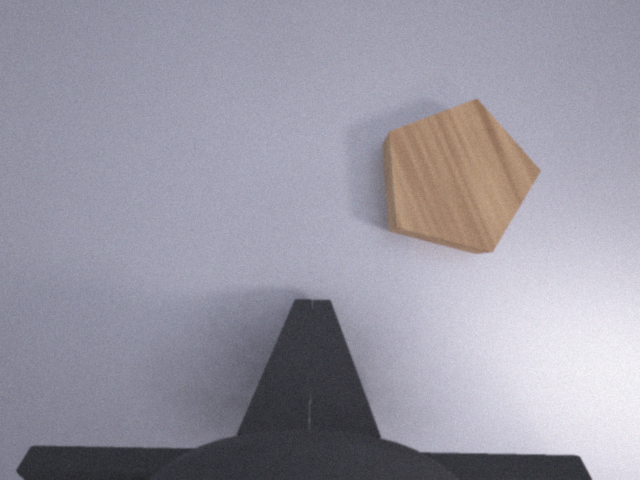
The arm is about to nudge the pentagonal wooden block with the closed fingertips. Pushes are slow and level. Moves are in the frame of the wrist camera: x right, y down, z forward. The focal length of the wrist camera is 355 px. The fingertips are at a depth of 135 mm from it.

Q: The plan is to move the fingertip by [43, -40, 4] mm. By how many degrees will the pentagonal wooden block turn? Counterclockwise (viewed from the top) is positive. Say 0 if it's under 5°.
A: 0

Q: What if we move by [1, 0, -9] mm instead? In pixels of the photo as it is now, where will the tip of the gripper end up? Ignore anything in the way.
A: [314, 312]

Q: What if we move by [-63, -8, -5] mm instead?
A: [140, 289]

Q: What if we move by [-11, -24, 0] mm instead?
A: [282, 243]
